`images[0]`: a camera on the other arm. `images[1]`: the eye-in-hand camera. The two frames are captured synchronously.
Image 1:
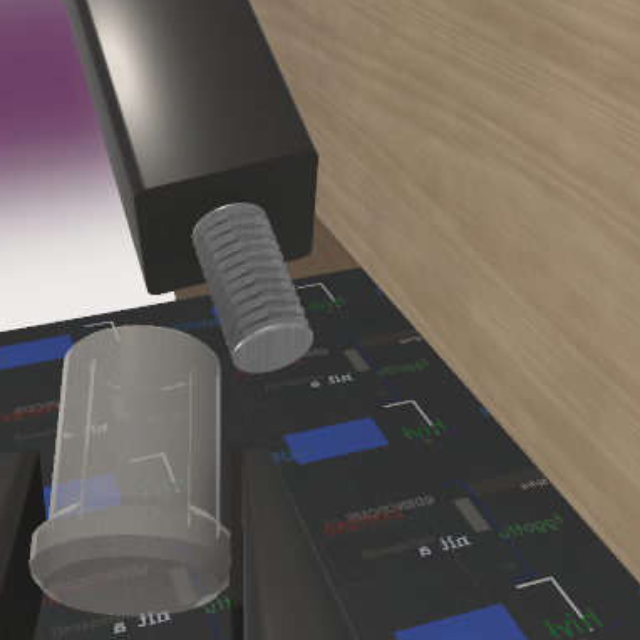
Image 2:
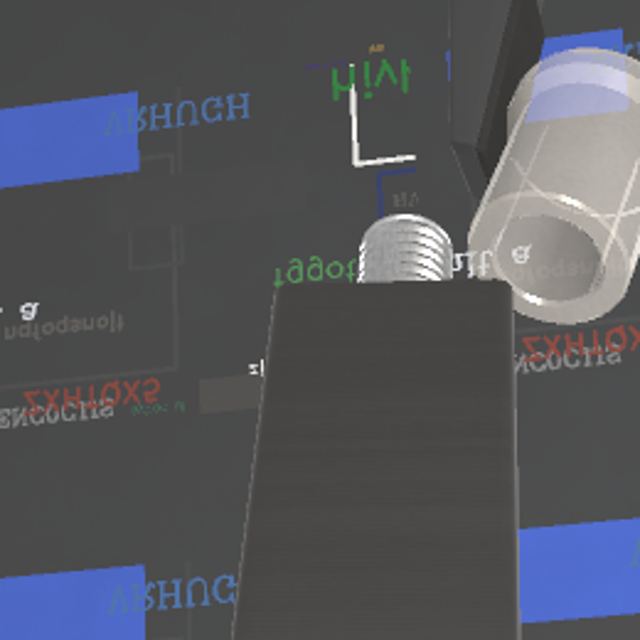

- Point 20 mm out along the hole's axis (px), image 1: x=149, y=221
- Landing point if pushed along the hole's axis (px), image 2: x=410, y=240
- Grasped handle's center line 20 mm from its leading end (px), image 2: x=400, y=381
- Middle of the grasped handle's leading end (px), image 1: x=274, y=351

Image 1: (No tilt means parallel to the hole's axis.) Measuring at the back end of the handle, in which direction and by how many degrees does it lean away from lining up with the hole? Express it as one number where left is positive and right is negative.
+16°
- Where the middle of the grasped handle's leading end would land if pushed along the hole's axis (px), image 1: x=274, y=361

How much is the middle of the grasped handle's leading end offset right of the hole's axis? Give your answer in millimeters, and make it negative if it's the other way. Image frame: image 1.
14.9

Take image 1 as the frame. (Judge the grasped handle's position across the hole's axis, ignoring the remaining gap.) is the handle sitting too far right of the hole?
yes
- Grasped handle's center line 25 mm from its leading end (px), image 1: x=214, y=185
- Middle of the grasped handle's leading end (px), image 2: x=406, y=248
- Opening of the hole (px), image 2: x=547, y=262
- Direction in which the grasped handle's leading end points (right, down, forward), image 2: [0.00, -0.76, 0.65]
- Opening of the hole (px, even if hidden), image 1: x=142, y=364

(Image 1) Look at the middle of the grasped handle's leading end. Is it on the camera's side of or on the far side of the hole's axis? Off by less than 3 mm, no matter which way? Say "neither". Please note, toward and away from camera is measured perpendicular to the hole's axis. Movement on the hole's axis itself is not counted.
neither

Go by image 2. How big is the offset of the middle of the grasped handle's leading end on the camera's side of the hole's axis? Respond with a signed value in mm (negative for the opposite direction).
-5.1

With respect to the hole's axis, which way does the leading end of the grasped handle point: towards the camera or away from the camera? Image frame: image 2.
Away

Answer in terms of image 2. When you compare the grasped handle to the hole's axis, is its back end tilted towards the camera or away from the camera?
Towards
